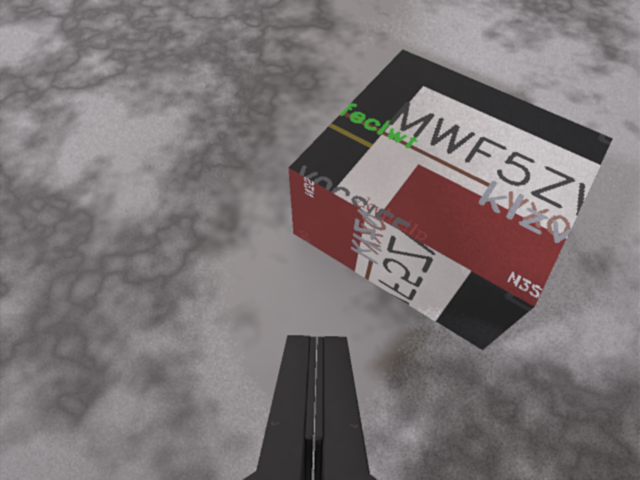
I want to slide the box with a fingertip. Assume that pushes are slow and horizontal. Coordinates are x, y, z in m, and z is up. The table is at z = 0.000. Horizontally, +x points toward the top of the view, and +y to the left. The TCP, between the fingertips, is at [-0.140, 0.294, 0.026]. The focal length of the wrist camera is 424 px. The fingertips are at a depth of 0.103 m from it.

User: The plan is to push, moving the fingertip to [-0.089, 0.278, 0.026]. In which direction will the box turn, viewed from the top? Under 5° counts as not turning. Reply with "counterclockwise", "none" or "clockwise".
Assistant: clockwise

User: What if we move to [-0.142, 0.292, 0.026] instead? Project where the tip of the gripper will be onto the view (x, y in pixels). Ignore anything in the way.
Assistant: [322, 367]

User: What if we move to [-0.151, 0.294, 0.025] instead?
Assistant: [316, 409]

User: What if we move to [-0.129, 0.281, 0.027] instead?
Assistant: [366, 314]
